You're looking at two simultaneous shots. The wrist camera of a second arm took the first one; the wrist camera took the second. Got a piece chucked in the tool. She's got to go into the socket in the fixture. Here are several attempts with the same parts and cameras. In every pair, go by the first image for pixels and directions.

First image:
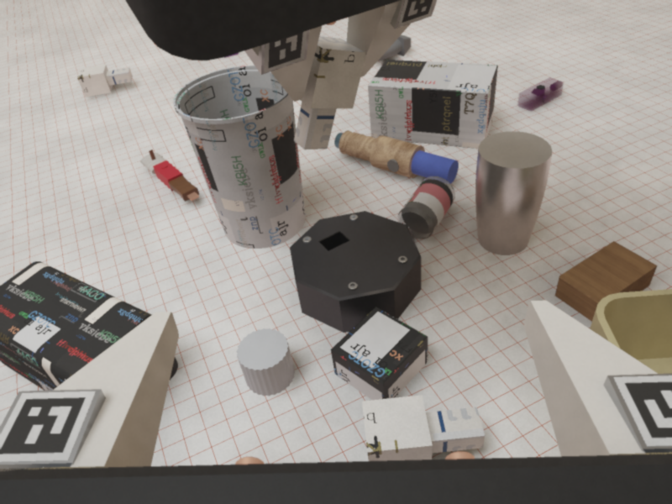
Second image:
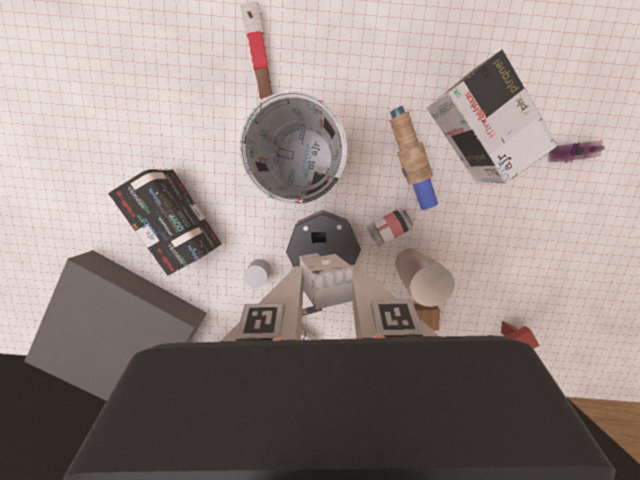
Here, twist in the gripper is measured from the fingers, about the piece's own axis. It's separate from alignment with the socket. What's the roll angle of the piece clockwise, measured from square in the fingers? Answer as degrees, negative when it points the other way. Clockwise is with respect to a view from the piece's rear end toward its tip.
-0.5
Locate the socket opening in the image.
(334, 240)

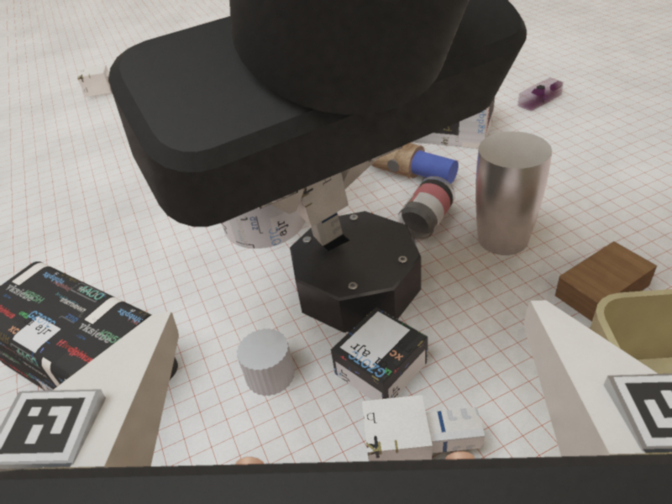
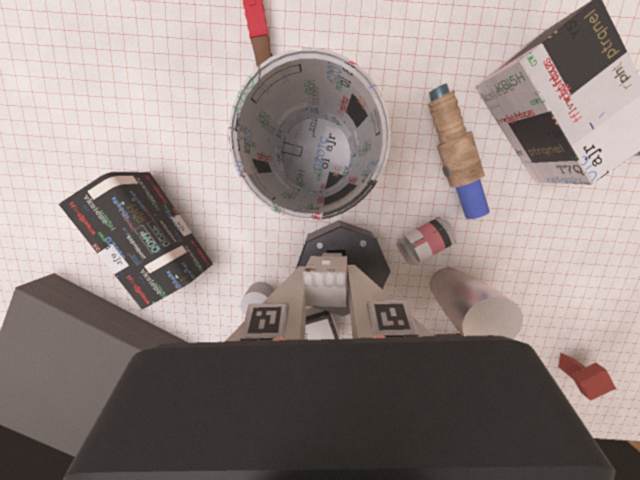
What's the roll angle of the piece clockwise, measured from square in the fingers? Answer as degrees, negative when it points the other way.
-0.3
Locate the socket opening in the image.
(334, 240)

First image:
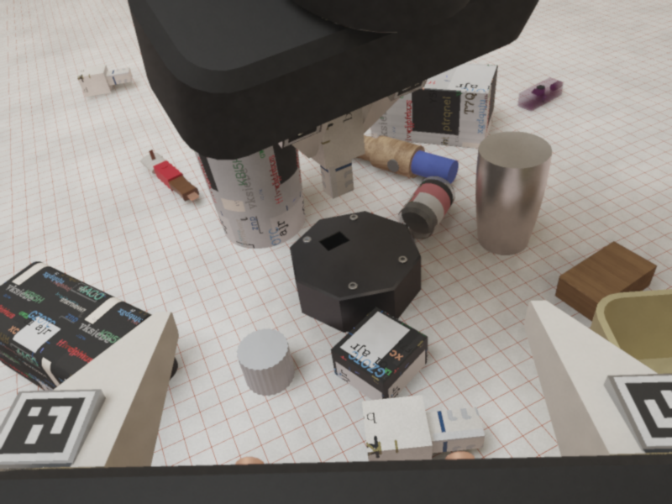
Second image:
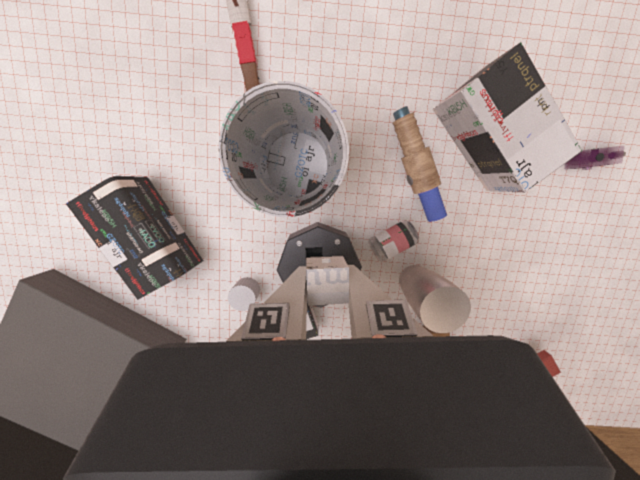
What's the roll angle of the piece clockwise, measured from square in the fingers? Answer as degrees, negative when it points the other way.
-0.1
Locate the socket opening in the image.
(334, 240)

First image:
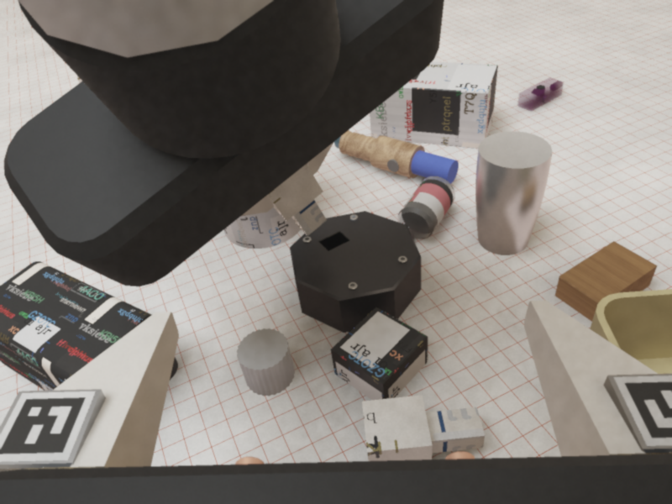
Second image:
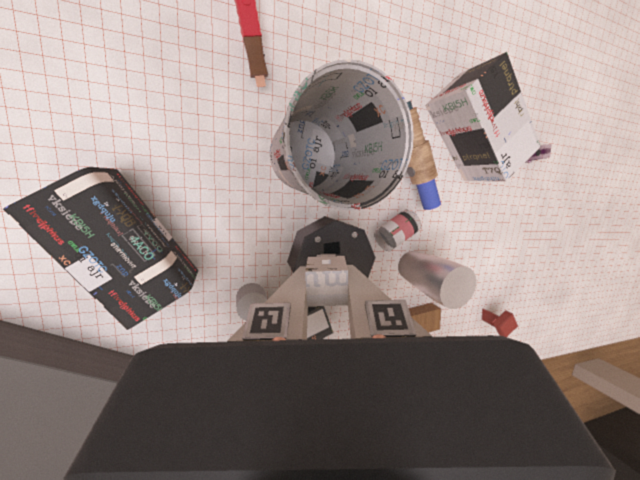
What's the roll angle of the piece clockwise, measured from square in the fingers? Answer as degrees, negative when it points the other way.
0.0
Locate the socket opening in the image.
(334, 240)

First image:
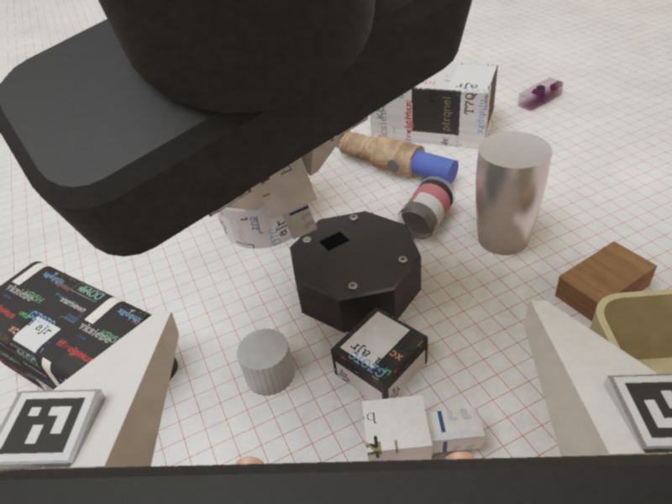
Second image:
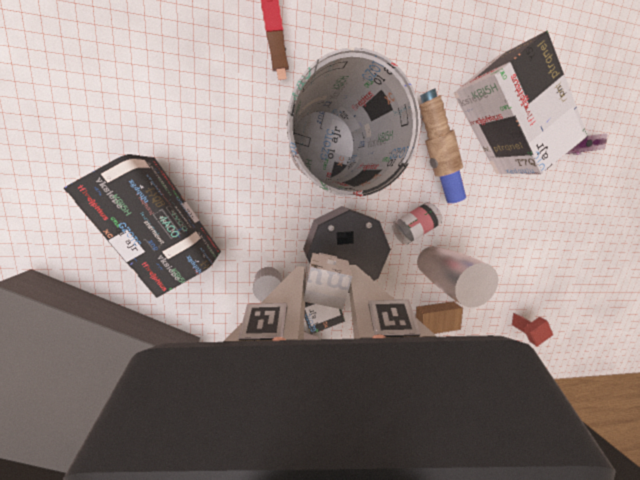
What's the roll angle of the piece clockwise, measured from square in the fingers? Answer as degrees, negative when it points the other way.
14.8
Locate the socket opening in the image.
(334, 240)
